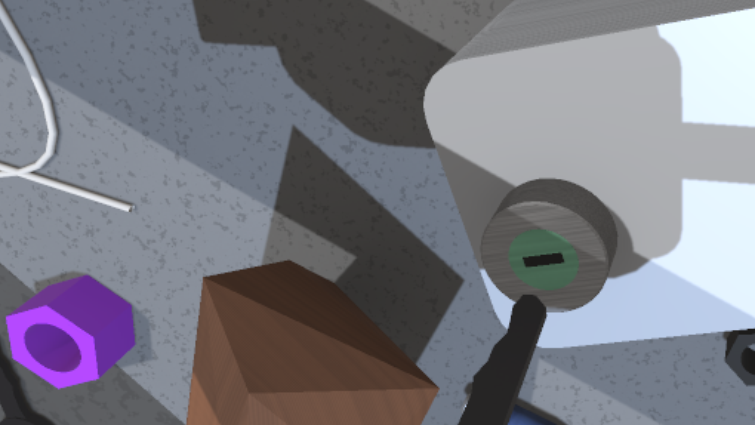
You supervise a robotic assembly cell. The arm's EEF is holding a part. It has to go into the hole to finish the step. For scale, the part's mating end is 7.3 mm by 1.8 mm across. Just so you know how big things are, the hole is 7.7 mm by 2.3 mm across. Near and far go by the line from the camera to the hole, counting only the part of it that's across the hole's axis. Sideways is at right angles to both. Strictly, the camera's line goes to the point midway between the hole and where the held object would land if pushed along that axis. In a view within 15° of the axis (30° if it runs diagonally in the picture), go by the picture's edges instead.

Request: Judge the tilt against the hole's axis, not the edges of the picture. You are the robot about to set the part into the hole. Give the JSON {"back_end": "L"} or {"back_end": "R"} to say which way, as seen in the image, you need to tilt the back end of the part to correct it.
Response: {"back_end": "L"}
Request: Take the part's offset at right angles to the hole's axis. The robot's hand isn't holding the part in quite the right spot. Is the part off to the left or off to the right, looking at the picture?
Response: It's off to the right.
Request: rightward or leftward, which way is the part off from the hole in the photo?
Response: rightward
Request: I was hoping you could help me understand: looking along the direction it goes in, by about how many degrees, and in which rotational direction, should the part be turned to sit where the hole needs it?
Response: 13° counterclockwise
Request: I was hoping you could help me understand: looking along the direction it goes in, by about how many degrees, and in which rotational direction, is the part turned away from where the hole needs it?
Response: 13° clockwise
